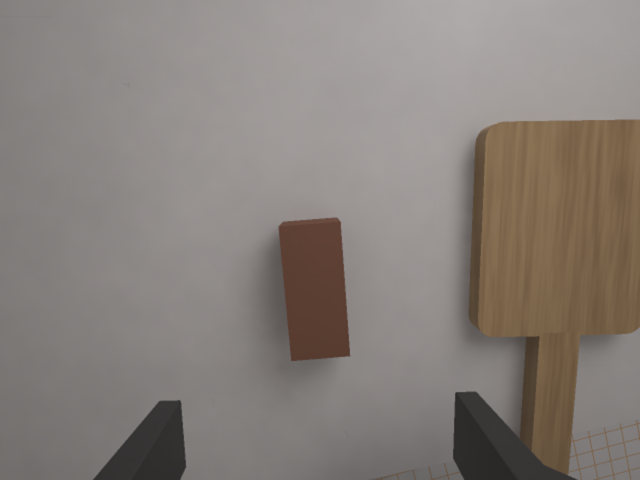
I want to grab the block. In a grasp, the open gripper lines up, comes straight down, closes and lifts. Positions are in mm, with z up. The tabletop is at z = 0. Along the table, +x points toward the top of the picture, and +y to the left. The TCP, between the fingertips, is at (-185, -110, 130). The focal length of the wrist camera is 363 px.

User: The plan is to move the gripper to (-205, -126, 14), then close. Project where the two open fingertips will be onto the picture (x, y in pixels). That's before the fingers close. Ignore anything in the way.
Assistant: (276, 341) and (406, 338)

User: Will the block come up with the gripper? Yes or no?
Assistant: Yes

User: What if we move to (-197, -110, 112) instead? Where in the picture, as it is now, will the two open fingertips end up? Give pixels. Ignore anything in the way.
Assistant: (203, 432) and (432, 425)

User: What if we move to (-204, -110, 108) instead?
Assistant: (207, 442) and (428, 435)
